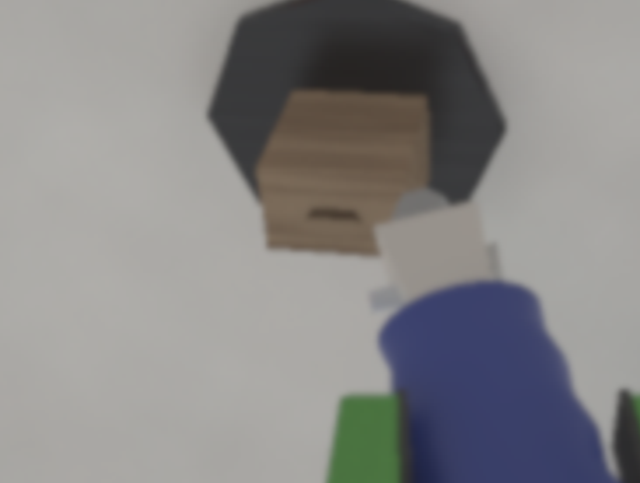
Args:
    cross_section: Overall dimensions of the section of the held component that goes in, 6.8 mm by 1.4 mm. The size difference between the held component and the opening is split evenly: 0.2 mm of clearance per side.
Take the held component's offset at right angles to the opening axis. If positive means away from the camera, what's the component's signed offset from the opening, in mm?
-8 mm
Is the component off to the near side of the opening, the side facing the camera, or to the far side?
near
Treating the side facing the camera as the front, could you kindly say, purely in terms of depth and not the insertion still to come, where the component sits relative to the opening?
In front of it
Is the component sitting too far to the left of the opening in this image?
No
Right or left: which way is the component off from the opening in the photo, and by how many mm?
Right, 9 mm
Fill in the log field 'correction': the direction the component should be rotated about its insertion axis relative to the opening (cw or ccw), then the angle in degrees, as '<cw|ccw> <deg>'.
cw 9
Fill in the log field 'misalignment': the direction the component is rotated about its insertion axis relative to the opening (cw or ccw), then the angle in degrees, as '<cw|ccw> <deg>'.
ccw 9
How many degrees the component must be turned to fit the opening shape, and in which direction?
9° clockwise
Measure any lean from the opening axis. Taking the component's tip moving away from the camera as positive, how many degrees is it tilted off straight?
10°
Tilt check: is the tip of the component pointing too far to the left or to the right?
left
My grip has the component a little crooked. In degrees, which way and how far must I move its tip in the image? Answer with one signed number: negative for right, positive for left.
-16°
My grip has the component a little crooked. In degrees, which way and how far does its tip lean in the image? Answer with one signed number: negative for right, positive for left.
16°
